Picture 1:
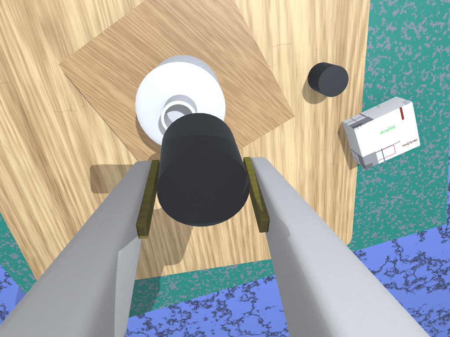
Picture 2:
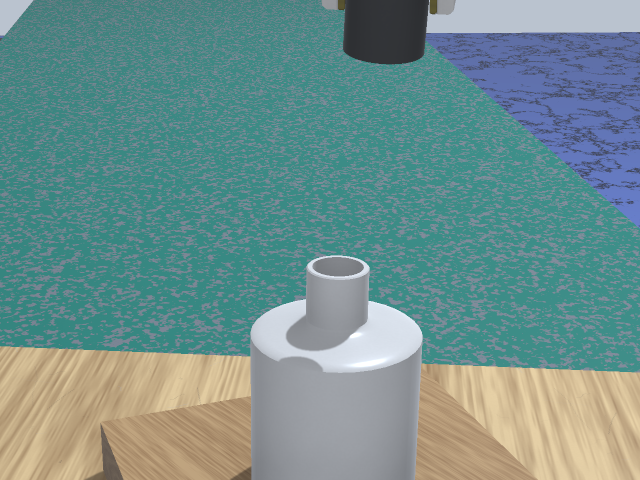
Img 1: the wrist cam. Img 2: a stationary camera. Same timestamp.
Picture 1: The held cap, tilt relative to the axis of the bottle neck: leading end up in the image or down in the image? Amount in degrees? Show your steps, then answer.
Leading end at (198, 146)
20 mm back along its center line: (202, 177)
If it were straight, that would be at (199, 171)
The difference has a component of 7.2 px down in the image
At about 3.04 px/mm, that's 7.2 / 3.04 = 2.4 mm
Its back end leans asin(2.4 / 20) = 7° that way, so its leading end points up in the image
=> up, 7°
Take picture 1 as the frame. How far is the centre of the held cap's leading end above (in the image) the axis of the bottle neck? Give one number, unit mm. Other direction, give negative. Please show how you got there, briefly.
Leading end at (198, 146), bottle neck at (179, 119)
Gap along the axis ≈ 70.7 mm
Pushed straight on, it lands at (198, 103)
Its miss has a component of 15.5 px up in the image
Scale that way ≈ 1.72 px/mm
Offset = 15.5 / 1.72 = 9.0 mm
=> 9.0
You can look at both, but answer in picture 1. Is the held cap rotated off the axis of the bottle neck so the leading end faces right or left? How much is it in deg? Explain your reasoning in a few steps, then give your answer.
Leading end at (198, 146)
20 mm back along its center line: (202, 177)
If it were straight, that would be at (199, 171)
The difference has a component of 3.3 px right
At about 3.4 px/mm, that's 3.3 / 3.4 = 1.0 mm
Its back end leans asin(1.0 / 20) = 3° that way, so its leading end points left
=> left, 3°
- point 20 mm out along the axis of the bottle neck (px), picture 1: (176, 129)
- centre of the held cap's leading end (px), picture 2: (383, 51)
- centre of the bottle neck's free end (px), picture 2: (338, 266)
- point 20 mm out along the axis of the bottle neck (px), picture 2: (339, 209)
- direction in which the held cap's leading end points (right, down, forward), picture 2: [-0.04, 0.88, 0.47]
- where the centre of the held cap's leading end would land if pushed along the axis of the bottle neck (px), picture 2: (375, 259)
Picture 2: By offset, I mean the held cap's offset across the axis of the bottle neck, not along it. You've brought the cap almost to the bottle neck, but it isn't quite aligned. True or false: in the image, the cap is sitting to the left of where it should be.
False
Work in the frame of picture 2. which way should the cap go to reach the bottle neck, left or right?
left
